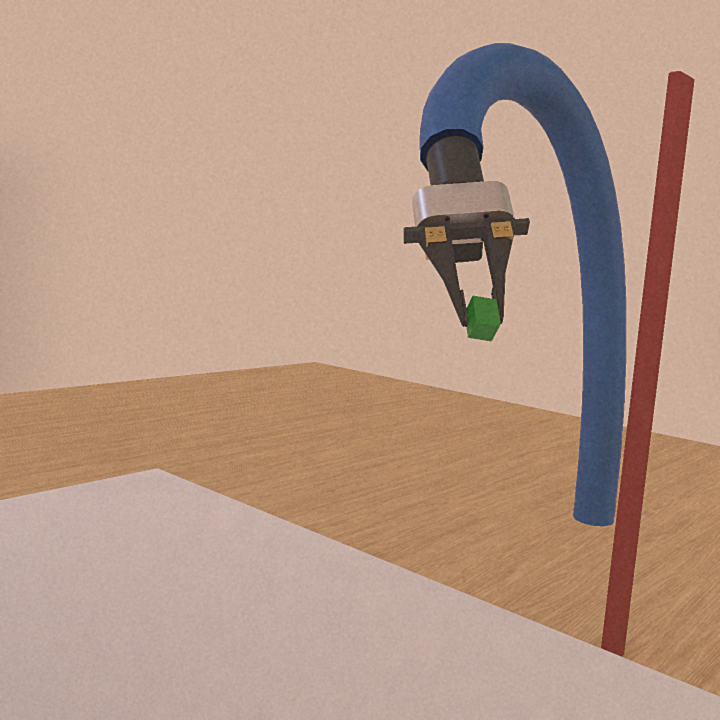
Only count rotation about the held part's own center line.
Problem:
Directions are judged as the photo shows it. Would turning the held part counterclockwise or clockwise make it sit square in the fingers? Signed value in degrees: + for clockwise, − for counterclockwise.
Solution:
-16.0
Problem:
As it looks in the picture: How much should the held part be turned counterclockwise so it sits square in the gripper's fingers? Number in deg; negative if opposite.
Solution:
16.0
